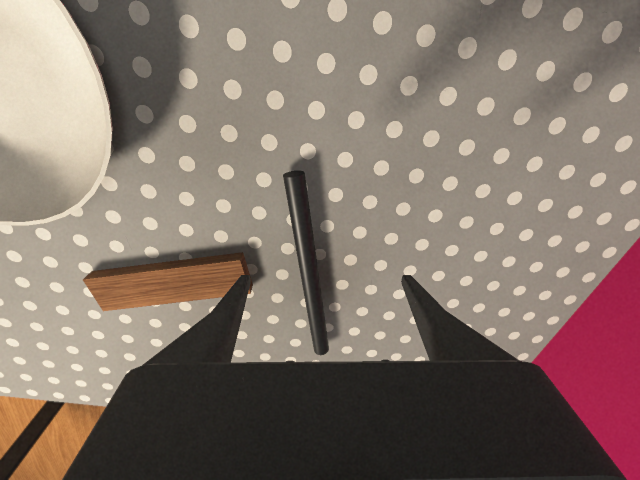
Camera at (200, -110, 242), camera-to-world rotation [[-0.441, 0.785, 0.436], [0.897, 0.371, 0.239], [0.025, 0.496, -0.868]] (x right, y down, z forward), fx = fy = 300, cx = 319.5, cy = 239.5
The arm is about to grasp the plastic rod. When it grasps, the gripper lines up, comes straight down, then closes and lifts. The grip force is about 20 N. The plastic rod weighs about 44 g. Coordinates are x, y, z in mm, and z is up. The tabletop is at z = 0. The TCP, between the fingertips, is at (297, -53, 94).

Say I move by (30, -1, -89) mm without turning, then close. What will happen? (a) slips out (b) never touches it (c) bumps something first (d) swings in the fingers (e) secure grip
e
